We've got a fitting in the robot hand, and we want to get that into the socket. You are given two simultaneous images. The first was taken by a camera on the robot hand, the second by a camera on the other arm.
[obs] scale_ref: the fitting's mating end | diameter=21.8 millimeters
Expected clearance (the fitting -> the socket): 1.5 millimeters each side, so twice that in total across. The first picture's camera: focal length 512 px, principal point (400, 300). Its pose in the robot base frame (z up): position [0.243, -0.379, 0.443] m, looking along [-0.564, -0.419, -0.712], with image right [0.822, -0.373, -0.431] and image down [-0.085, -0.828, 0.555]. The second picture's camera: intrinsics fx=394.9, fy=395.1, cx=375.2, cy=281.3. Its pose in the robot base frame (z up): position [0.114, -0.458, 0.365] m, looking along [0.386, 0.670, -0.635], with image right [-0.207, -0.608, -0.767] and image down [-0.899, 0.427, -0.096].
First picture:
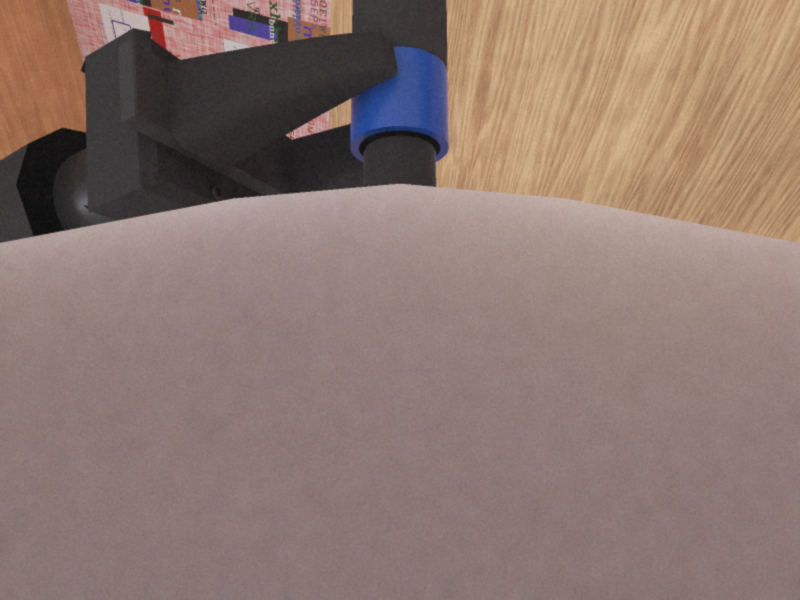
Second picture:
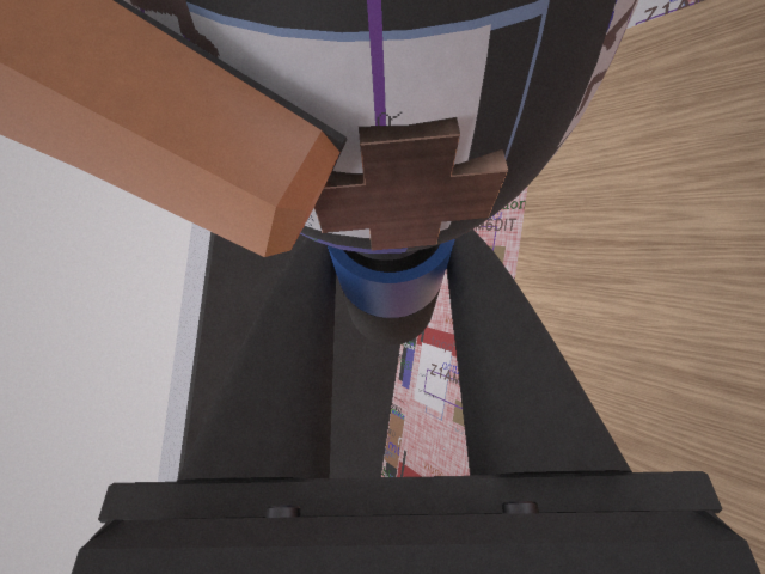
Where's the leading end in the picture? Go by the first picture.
(399, 151)
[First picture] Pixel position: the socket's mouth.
(399, 149)
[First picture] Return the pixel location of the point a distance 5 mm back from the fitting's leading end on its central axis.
(399, 167)
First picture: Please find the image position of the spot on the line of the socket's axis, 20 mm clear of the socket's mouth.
(399, 213)
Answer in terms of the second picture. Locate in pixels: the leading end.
(386, 218)
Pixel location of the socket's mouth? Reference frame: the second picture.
(389, 222)
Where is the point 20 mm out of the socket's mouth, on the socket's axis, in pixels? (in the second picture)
(389, 162)
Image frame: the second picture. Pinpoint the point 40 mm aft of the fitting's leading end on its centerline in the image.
(381, 51)
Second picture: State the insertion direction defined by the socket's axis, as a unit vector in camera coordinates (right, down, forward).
[0.04, 0.39, 0.92]
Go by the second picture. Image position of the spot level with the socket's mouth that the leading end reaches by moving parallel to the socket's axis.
(386, 220)
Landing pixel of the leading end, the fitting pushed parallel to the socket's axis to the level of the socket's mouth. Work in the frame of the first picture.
(399, 148)
